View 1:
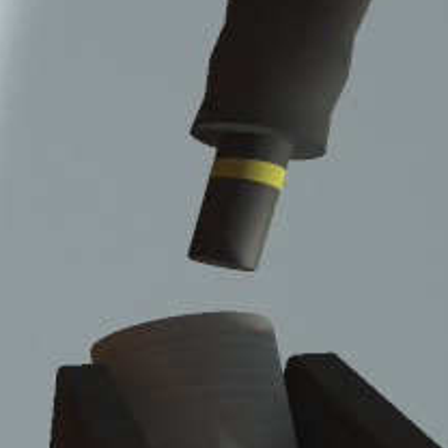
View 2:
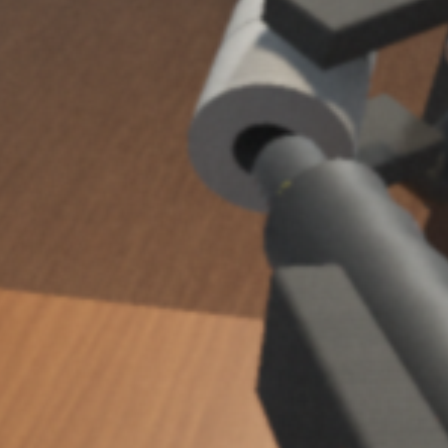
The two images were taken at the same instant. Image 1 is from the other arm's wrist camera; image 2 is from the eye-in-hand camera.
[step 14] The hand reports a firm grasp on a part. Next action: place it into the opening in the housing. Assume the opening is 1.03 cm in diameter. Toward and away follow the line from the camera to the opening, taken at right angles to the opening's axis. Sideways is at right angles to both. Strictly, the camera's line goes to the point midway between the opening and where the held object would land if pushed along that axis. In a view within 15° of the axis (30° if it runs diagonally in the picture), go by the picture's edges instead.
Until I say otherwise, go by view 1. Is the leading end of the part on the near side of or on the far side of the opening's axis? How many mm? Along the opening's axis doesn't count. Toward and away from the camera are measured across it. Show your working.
View 1: tip at (221,264), opening at (177,341)
View 2: tip at (286,166), opening at (268,152)
Let g be the gap along the axis, d the offset away from view 1's camera, and s the offset to the right in view 1
s ≈ 7.0 mm
In view 1 it looks 9.3 mm out along the axis: 0.97 g - 0.26 d + 0.01 s = 9.3
In view 2 it looks 2.8 mm across the axis (right is positive): -0.94 d + 0.35 s = 2.8
Solving: g = 9.4 mm, d = -0.4 mm
So: near side, 0.4 mm
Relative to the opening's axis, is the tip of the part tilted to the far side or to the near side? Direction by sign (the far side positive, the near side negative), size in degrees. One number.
15
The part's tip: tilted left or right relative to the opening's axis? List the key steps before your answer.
Tip at (221,264)
30 mm back along its center line: (287,33)
If it were straight, that would be at (186,74)
The difference has a component of 100.2 px right
At about 8.21 px/mm, that's 100.2 / 8.21 = 12.2 mm
Its rear end leans asin(12.2 / 30) = 24° that way, so its tip points left
So: left
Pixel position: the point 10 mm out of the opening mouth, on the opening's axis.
(166,272)
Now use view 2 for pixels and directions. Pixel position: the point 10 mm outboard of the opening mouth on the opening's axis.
(254,199)
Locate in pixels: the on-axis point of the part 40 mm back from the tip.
(407,353)
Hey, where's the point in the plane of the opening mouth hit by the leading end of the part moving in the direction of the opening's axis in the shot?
(298,122)
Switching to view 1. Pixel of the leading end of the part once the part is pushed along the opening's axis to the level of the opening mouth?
(233,331)
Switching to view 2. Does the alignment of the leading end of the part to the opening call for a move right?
no
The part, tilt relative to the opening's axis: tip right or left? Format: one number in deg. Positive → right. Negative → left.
-22
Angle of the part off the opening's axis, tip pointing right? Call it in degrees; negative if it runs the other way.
-22
